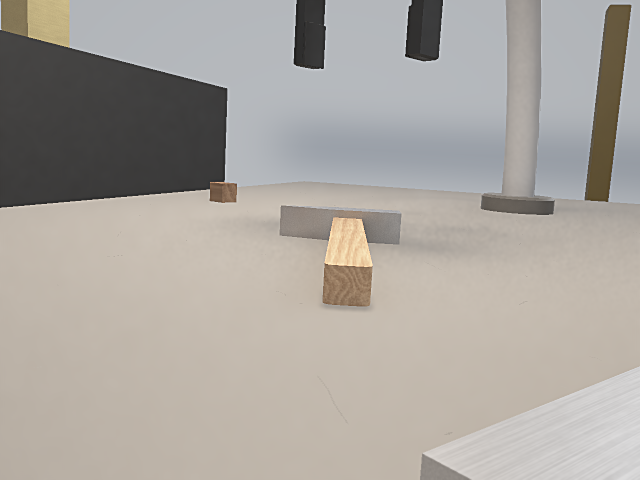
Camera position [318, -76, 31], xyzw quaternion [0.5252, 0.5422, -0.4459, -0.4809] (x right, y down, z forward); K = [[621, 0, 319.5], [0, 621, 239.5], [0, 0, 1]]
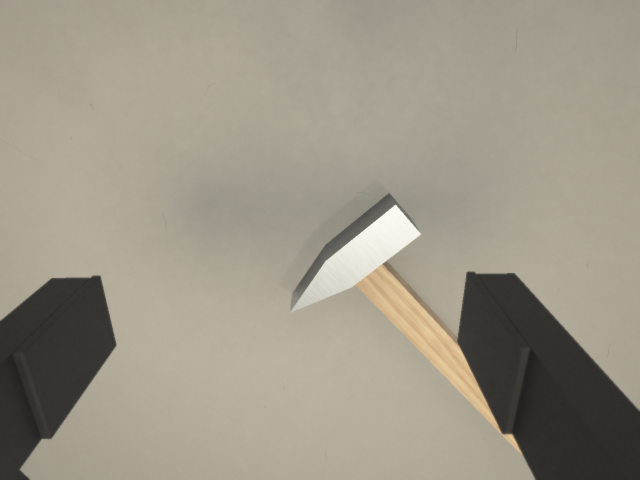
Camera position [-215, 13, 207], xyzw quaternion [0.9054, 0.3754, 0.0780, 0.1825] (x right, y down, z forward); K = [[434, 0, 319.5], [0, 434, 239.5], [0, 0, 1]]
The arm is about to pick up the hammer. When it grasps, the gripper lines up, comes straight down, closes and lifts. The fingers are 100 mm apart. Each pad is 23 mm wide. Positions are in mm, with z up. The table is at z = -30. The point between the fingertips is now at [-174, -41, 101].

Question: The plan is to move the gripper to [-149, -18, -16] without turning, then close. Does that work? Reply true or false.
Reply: false

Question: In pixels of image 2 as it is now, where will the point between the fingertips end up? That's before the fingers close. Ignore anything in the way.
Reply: [363, 195]
